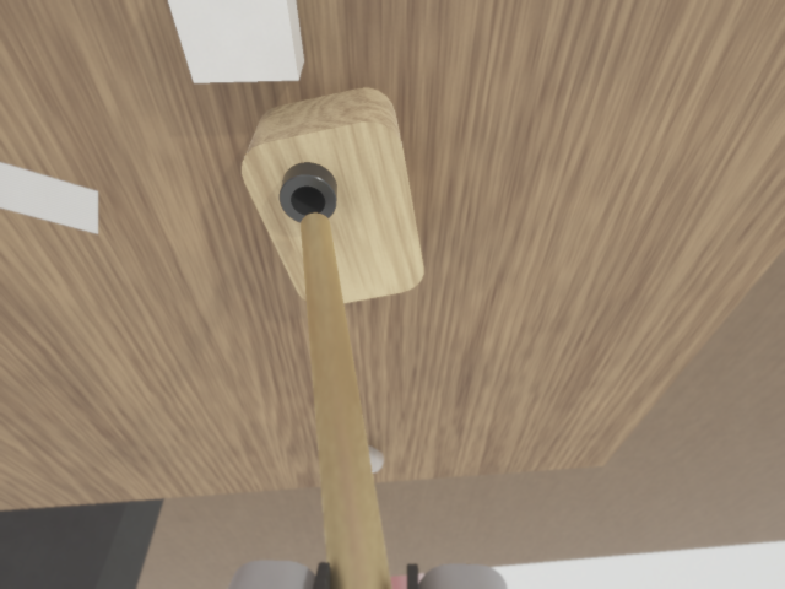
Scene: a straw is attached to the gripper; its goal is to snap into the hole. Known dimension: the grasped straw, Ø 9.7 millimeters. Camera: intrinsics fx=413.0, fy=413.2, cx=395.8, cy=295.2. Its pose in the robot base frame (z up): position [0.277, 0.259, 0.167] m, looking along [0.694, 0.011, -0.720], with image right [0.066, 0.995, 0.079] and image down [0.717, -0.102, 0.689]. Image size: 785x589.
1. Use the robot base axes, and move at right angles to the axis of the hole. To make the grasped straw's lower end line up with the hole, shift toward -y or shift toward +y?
-y
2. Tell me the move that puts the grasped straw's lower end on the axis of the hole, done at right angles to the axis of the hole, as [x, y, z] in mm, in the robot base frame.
[-3.8, -2.3, 0.0]
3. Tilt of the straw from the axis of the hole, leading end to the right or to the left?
Left
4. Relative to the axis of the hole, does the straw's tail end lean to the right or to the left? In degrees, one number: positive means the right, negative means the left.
7
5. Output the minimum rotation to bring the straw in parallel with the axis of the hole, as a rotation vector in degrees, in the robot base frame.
[7, -1, 0]
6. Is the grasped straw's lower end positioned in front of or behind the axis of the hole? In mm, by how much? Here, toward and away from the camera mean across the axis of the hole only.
3 mm behind
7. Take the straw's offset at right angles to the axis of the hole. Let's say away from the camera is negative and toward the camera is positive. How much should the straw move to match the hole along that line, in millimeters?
+3 mm
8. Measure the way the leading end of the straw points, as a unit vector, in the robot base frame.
[-0.01, -0.13, -0.99]
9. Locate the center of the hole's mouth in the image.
(308, 201)
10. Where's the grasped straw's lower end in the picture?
(315, 225)
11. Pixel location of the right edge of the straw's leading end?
(330, 227)
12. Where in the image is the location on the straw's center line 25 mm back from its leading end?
(321, 275)
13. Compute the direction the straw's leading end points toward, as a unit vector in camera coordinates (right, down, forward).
[-0.21, -0.68, 0.70]
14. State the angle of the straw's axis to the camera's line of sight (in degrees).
34
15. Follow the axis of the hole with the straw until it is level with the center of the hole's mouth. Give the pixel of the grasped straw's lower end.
(317, 210)
